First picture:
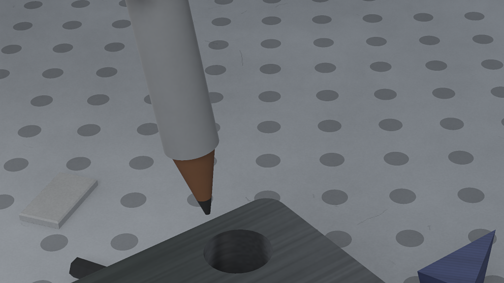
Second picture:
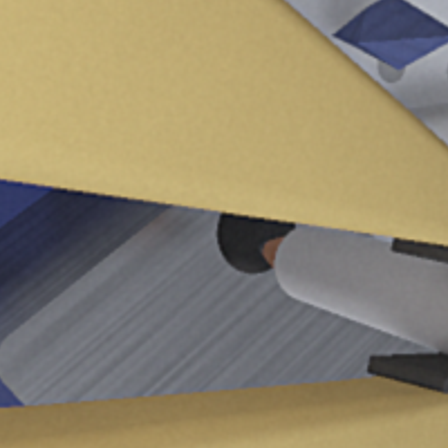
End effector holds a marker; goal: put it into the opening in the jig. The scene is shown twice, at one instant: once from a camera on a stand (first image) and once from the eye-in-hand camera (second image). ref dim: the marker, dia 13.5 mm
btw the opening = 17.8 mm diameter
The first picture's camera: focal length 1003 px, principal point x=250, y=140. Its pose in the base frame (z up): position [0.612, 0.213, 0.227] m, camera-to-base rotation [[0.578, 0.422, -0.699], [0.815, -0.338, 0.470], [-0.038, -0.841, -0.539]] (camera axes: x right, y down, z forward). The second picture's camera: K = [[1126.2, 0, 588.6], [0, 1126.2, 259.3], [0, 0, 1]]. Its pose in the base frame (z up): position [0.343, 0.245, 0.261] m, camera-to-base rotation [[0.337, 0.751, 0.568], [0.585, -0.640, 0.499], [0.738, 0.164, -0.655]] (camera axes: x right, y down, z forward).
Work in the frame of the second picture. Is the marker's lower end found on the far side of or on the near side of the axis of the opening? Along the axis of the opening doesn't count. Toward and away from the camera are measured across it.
Near side
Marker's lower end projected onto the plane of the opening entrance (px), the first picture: x=210, y=253
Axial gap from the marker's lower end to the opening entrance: 12.9 mm

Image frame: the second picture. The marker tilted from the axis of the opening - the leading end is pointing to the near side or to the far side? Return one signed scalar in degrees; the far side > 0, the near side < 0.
8

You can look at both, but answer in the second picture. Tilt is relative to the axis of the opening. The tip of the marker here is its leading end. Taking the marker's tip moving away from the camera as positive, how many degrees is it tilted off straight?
8°
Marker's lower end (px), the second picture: x=262, y=247

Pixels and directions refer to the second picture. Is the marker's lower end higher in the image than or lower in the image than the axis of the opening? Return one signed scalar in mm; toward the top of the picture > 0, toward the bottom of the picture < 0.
-3.0

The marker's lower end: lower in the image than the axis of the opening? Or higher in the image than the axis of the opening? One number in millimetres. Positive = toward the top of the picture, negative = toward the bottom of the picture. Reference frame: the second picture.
-3.0
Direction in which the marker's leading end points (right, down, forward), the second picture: [-0.64, -0.14, 0.75]
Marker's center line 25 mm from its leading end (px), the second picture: x=324, y=266
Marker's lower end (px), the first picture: x=207, y=213
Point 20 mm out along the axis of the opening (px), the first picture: x=234, y=187
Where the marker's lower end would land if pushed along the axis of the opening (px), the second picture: x=225, y=237
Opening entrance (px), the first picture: x=238, y=250
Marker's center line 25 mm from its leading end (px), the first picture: x=187, y=127
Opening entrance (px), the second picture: x=257, y=230
